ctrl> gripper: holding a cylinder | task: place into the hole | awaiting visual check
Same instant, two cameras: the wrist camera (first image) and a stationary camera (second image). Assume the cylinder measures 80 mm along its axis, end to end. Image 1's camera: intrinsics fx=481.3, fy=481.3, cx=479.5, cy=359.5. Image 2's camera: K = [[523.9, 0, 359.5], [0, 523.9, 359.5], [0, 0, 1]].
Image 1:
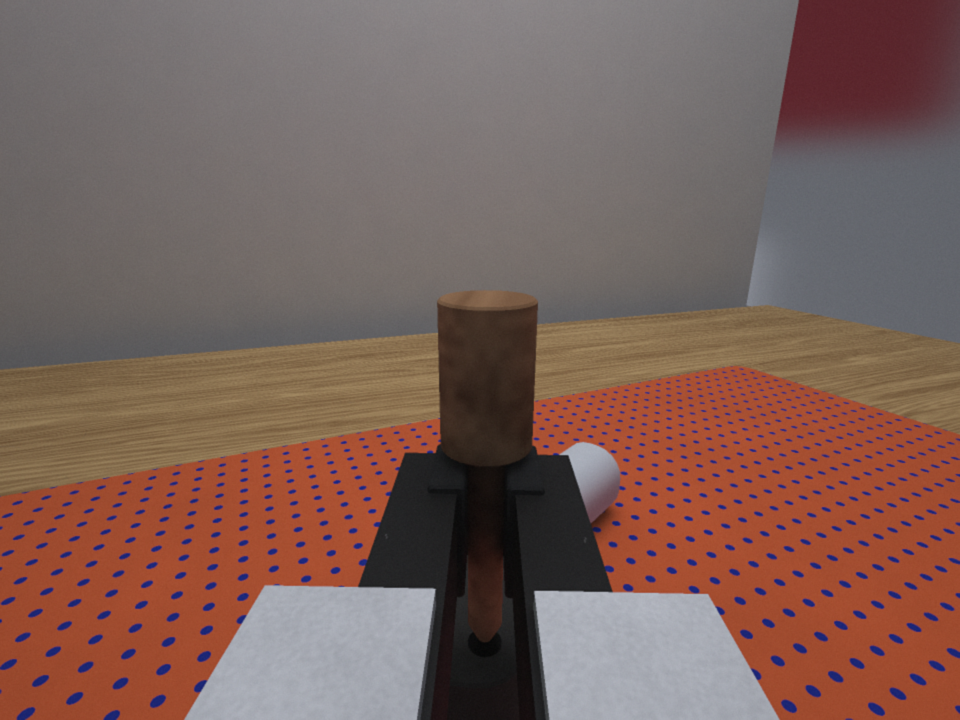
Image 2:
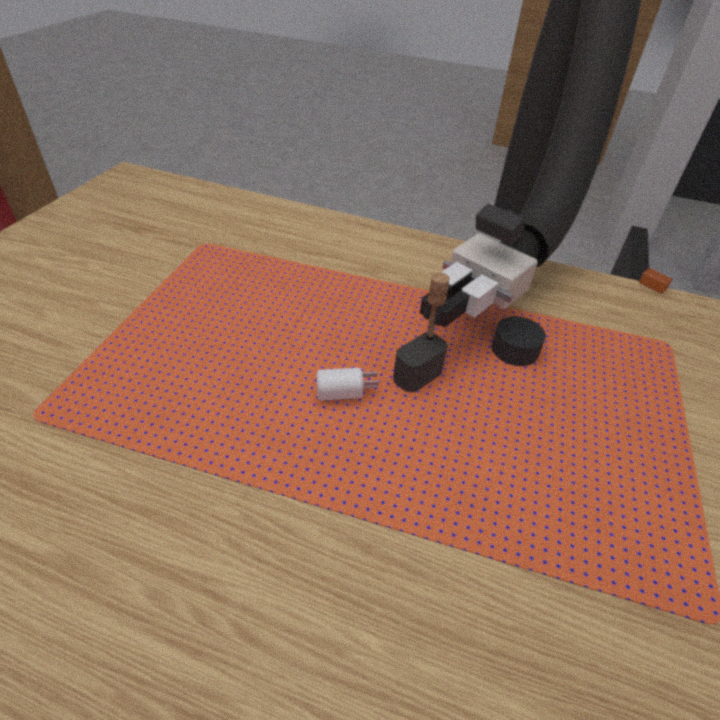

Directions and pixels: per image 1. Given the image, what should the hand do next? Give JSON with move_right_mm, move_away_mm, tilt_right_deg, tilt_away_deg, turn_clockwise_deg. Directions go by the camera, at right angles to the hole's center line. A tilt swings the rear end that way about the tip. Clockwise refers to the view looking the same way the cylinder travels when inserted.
{"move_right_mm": 0.0, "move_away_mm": 0.1, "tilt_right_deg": 0, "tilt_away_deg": 0, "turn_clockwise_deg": 0}

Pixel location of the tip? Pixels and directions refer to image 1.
(484, 636)

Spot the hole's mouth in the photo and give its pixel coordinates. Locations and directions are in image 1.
(484, 642)

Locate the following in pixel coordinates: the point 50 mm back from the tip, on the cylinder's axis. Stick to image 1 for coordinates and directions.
(486, 444)

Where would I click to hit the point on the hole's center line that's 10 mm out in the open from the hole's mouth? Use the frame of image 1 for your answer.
(485, 608)

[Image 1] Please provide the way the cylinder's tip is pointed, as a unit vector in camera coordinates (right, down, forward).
[0.00, 0.95, 0.30]

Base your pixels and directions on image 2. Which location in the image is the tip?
(429, 336)

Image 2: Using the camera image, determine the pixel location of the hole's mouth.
(429, 338)

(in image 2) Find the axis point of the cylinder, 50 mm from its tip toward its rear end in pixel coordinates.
(436, 300)

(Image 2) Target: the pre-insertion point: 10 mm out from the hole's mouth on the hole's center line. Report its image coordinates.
(430, 331)

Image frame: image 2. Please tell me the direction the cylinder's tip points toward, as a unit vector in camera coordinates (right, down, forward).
[-0.05, 0.72, 0.70]

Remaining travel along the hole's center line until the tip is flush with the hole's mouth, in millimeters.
2 mm

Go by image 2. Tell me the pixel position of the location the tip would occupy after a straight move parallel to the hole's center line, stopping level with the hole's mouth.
(429, 337)

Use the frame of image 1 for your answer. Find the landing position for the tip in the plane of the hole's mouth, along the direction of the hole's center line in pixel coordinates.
(484, 642)
